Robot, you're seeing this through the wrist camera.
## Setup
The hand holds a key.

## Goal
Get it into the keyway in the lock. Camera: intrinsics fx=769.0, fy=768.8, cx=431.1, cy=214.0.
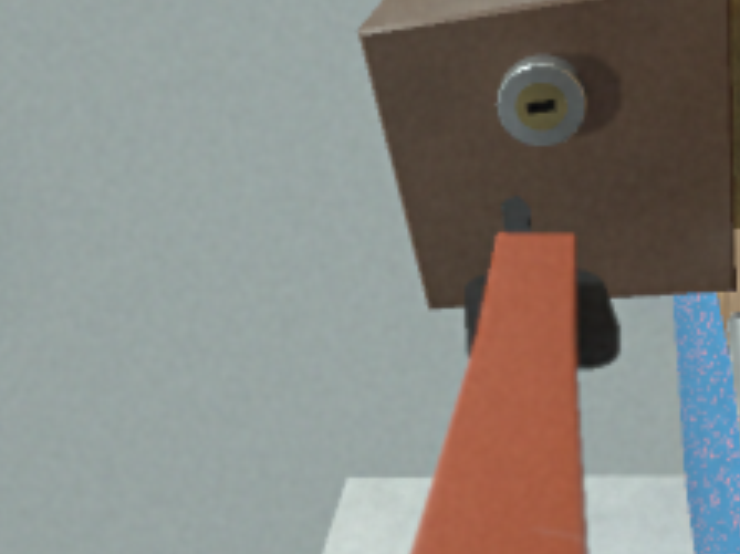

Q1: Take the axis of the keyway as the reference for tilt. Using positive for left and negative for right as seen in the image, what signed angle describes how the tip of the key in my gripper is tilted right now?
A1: 9°
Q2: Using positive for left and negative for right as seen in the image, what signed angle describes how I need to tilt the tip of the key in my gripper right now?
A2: -9°
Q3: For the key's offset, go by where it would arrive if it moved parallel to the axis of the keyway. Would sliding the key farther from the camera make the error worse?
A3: Yes
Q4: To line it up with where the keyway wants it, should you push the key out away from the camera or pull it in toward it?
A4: Pull in
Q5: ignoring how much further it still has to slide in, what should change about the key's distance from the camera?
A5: make it closer
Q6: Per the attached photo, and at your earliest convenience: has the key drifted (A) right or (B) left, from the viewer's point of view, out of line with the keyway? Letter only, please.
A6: B
